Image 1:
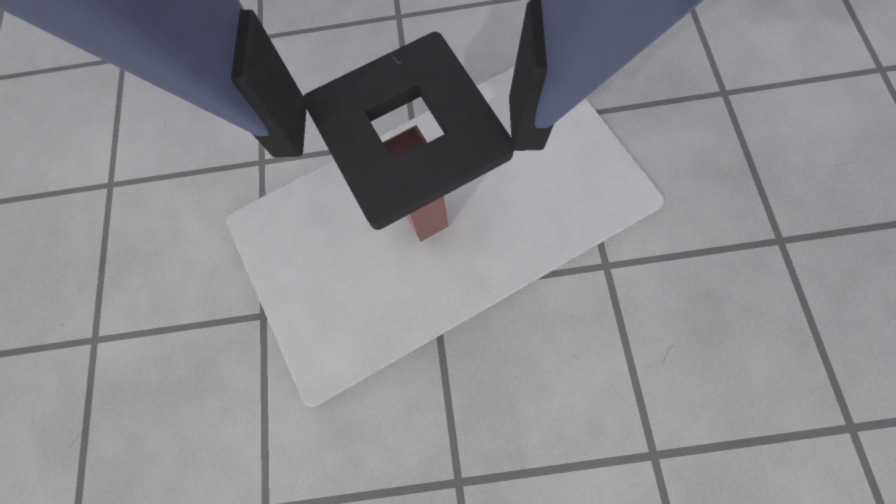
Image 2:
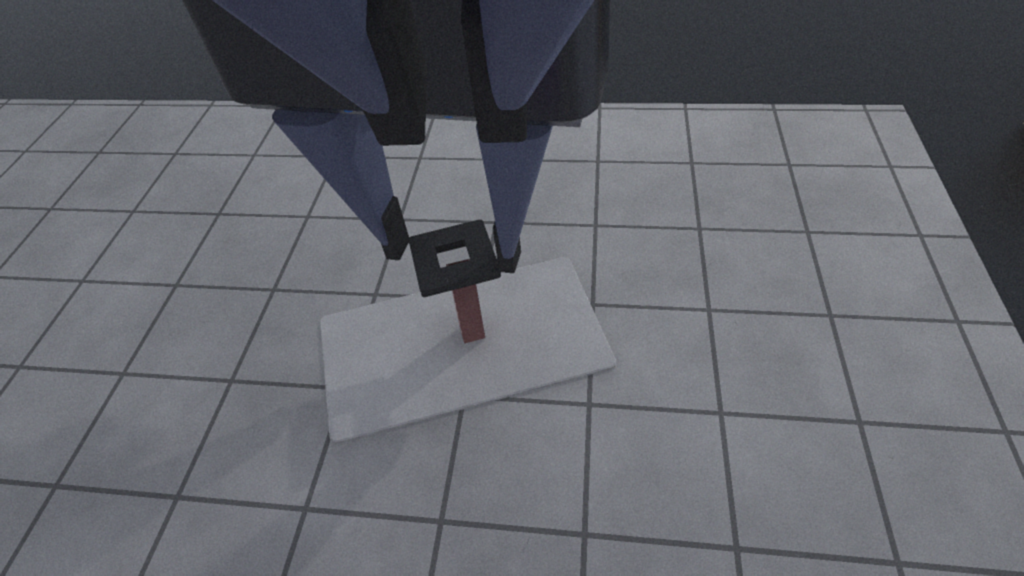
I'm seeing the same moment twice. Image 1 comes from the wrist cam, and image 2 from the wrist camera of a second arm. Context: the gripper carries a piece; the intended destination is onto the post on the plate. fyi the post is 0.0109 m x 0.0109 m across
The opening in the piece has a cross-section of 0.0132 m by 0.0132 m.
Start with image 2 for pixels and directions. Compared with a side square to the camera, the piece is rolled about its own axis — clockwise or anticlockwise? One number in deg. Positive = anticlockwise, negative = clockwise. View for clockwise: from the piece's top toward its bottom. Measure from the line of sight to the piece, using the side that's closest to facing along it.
2.4

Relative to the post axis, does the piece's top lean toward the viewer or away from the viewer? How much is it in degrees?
Away, 1.9°

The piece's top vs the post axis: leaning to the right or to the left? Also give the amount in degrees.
Left, 1.0°

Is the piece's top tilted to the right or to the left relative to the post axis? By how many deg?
Left, 1.0°

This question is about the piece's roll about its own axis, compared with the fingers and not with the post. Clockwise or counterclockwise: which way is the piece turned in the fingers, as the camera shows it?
counterclockwise

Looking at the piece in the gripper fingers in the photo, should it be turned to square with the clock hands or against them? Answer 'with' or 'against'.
with

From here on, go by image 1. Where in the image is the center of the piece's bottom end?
(408, 132)

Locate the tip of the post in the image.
(406, 150)

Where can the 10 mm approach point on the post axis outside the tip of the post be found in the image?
(399, 126)

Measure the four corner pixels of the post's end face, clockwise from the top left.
(380, 144), (414, 126), (432, 156), (398, 174)

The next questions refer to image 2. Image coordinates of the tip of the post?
(459, 268)

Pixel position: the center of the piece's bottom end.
(454, 260)

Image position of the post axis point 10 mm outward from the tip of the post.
(456, 253)

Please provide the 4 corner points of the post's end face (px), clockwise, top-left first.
(447, 263), (467, 259), (472, 273), (451, 278)

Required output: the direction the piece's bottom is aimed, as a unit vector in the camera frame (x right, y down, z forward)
[0.09, 0.66, 0.74]

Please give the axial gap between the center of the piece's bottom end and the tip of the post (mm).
6.0 mm

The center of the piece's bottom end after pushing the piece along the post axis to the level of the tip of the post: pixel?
(456, 269)

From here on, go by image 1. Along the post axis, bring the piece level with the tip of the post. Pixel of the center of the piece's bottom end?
(412, 146)
